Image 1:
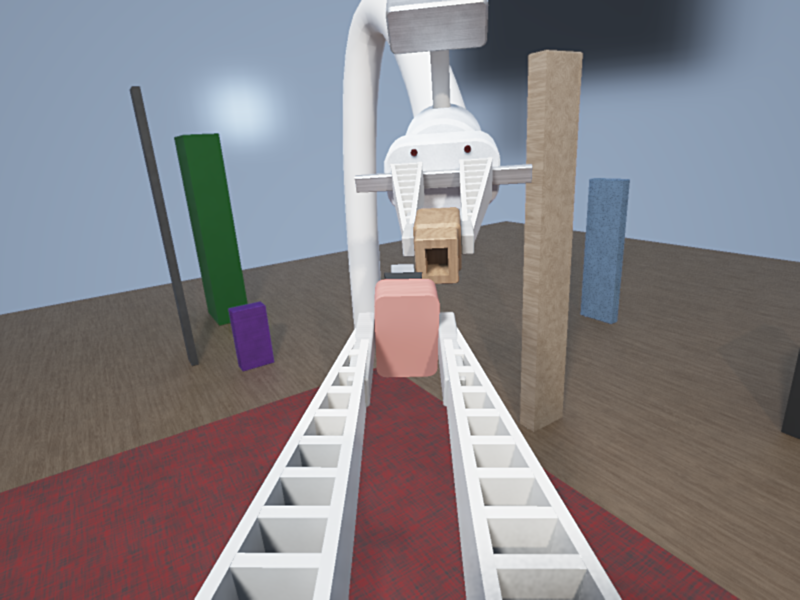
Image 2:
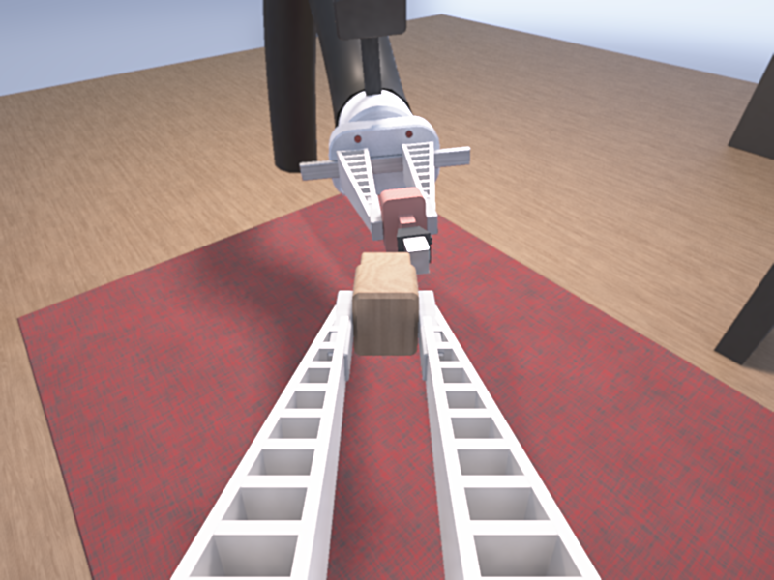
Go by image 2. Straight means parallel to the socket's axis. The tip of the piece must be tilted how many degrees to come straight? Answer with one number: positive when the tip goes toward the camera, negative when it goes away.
+3.2°

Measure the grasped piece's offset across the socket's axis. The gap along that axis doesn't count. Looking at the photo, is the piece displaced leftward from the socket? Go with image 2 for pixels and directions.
No

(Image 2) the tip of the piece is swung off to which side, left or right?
right

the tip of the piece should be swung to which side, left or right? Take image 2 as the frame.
left

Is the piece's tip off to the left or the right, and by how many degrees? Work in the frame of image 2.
The right, 6.8°
